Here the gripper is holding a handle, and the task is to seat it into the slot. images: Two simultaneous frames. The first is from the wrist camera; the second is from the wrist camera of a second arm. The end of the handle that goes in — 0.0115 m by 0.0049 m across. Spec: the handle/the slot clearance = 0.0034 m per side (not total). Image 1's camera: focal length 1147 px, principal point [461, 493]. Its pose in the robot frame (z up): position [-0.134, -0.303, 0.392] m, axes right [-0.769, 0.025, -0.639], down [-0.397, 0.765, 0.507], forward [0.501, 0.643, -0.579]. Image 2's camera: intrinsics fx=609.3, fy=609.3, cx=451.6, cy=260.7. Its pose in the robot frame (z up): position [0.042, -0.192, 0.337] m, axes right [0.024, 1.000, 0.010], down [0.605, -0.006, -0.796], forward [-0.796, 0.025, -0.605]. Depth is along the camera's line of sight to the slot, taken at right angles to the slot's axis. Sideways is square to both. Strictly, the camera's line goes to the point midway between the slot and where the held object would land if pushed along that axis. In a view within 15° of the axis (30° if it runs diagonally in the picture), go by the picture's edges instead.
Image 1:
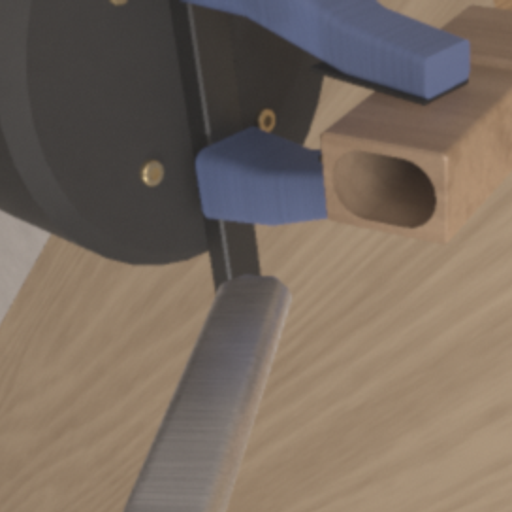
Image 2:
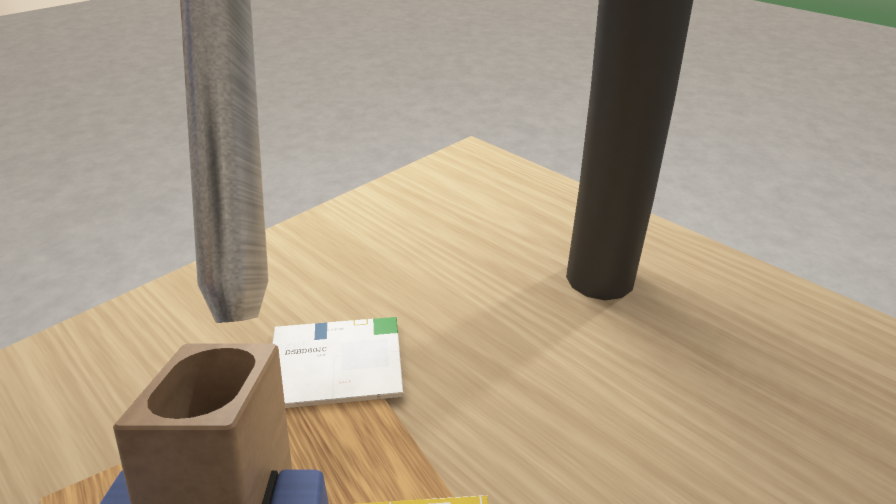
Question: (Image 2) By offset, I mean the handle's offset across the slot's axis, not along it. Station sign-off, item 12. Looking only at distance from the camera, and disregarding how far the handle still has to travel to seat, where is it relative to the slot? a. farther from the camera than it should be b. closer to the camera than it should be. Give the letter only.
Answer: b

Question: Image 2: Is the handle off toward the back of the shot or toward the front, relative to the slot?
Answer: Toward the front

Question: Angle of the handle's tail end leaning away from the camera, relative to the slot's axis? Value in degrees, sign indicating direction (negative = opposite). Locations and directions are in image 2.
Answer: +22

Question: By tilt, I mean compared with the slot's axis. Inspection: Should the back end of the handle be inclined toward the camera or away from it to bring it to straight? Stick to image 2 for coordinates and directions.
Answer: The back end should be inclined 22° toward the camera.

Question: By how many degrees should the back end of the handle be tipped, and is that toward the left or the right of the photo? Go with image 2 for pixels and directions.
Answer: 5°, toward the left.

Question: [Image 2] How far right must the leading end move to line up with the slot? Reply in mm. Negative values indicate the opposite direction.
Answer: -5

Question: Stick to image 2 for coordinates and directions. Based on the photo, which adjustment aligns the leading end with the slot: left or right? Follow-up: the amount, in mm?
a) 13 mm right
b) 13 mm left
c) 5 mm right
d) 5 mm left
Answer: d

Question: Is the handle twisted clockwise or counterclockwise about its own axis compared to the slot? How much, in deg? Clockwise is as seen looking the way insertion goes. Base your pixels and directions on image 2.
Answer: 0°
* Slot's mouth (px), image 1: [383, 189]
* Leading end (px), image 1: [259, 284]
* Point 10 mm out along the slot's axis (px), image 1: [354, 217]
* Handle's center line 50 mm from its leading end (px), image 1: [190, 469]
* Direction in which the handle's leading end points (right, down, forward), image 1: [0.03, -0.60, 0.80]
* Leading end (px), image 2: [237, 319]
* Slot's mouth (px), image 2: [204, 379]
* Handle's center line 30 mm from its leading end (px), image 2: [220, 42]
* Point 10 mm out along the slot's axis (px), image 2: [193, 314]
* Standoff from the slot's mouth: 16 mm
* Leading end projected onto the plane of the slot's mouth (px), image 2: [254, 445]
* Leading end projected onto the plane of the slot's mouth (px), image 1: [309, 238]

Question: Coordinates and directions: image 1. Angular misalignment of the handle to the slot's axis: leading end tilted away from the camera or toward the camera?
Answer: Away

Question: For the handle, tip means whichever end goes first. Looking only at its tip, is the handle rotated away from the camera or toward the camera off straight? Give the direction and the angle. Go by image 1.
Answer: Away from the camera, 18°
